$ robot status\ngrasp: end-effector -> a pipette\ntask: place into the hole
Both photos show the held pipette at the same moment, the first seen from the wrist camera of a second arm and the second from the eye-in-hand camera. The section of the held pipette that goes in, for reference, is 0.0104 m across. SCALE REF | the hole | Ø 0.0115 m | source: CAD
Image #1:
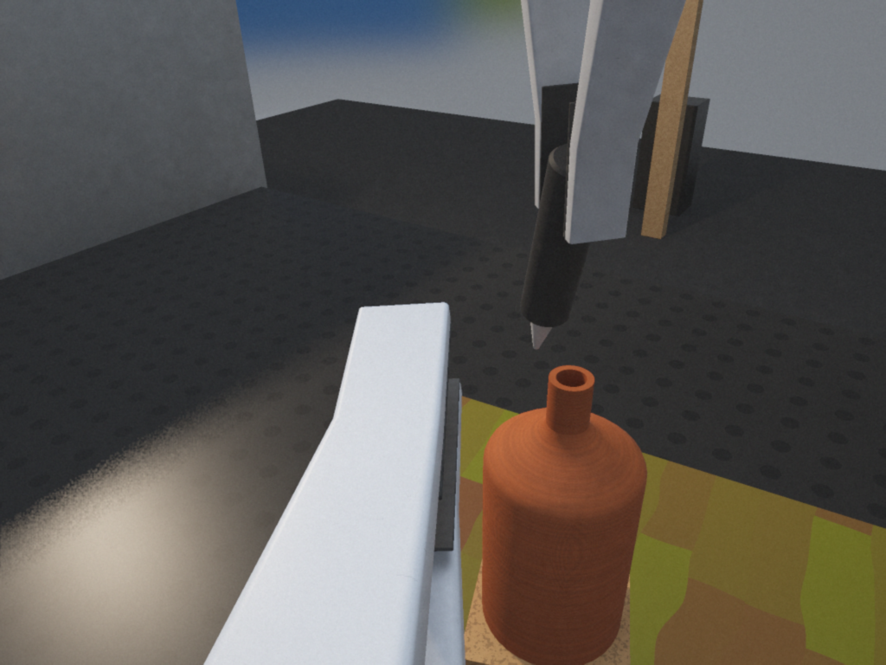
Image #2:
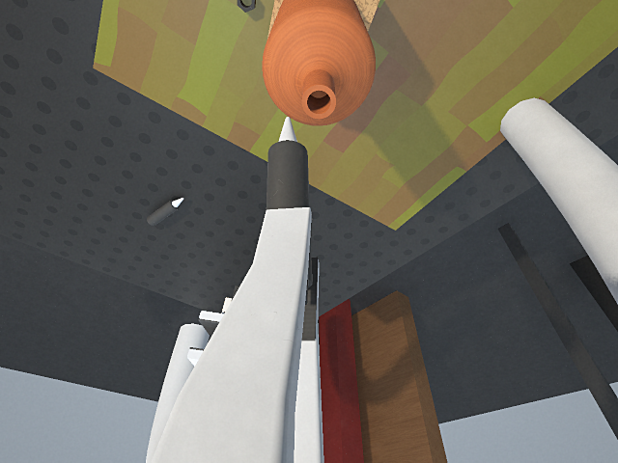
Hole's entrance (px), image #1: [571, 378]
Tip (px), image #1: [536, 347]
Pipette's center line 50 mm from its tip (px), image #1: [561, 239]
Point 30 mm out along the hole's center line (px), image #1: [578, 306]
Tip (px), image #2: [287, 118]
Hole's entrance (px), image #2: [318, 102]
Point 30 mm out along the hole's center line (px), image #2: [319, 133]
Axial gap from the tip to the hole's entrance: 15 mm
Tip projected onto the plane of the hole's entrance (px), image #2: [289, 104]
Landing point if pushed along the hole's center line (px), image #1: [534, 381]
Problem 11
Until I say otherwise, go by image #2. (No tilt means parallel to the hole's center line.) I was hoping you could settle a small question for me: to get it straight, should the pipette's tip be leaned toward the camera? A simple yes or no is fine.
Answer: No
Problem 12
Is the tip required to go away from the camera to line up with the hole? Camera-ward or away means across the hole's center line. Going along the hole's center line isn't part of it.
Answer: No
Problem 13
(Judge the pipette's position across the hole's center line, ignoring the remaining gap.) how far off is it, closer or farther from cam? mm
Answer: farther, 2 mm
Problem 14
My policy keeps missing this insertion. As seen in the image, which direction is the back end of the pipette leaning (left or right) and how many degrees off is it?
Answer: Right, 4.1 degrees
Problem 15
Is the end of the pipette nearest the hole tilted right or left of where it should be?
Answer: left
